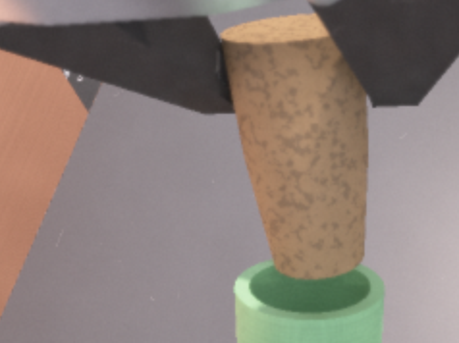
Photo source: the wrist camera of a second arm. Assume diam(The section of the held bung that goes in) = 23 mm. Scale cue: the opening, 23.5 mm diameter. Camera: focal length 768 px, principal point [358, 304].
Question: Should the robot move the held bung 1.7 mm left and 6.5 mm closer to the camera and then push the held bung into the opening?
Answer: Not yet. Swing the held bung's tail end 6.7 deg right and 2.5 deg farther from the camera, pivoting on its leading end. Then make that move, and guide it straight in.
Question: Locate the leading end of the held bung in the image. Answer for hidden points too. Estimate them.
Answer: [319, 257]
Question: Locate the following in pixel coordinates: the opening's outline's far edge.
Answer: [310, 260]
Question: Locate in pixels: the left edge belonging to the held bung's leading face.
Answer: [274, 261]
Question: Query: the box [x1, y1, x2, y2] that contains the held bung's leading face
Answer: [274, 238, 364, 279]
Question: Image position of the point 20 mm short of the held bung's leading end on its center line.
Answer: [307, 161]
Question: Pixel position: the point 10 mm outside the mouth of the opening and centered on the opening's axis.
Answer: [310, 236]
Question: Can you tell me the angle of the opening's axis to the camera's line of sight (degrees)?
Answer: 64.3
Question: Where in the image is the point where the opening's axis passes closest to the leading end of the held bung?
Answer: [310, 271]
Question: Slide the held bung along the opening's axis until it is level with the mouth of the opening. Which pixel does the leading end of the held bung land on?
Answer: [319, 270]
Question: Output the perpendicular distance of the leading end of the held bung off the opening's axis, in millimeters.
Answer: 6.7
